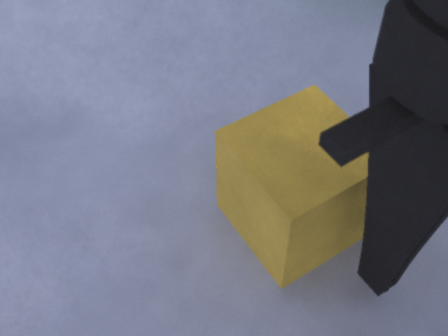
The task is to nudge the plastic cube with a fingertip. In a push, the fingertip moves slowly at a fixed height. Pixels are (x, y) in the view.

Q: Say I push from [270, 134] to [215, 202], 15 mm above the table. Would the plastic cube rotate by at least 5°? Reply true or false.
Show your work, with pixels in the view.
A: In the view, it goes mostly down.
The center of mass is at [298, 184]. Projected to the push's height, it's at [295, 201].
The push's line passes left of the center of mass.
Pushing down, left of the center of mass, turns it counterclockwise.
Answer: true
